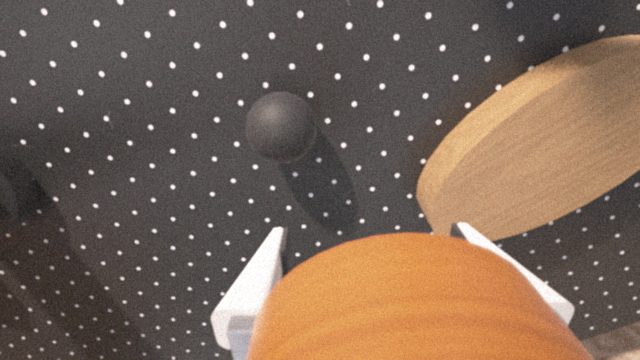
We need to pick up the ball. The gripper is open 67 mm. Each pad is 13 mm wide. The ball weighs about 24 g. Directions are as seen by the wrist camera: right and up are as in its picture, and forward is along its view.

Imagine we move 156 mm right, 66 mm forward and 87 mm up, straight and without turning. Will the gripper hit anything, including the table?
Yes.

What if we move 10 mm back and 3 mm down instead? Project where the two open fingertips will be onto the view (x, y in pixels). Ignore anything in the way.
[287, 251] and [459, 246]

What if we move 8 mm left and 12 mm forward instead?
[274, 233] and [419, 230]
